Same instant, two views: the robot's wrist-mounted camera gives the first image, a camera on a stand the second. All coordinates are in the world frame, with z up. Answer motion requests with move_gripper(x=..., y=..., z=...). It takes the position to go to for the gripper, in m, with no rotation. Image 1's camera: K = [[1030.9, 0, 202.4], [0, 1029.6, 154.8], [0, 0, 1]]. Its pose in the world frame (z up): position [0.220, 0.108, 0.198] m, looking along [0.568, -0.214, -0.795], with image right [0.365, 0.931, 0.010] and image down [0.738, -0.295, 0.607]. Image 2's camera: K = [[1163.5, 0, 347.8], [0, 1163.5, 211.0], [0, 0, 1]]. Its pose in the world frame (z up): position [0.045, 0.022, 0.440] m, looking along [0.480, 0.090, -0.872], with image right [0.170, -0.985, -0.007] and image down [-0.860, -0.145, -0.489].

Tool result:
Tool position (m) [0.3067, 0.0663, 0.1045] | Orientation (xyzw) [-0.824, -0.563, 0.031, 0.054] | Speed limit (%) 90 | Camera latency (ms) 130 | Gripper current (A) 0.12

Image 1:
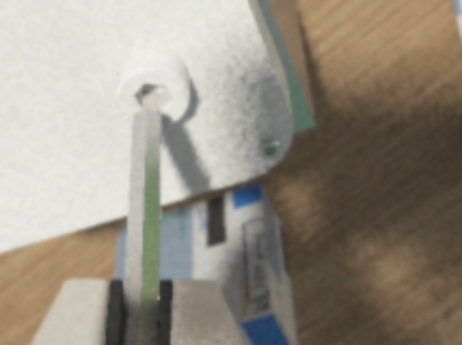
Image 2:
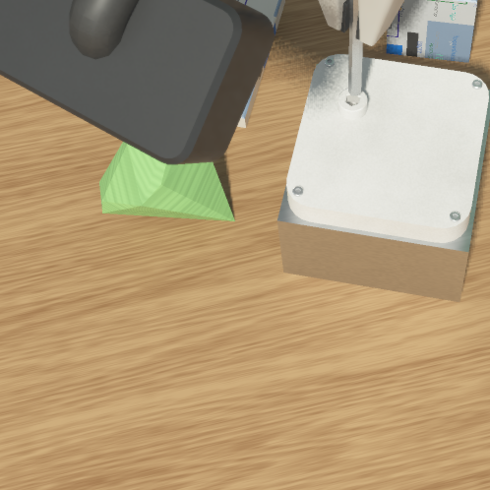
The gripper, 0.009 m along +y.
move_gripper(x=0.3067, y=0.0753, z=0.1045)
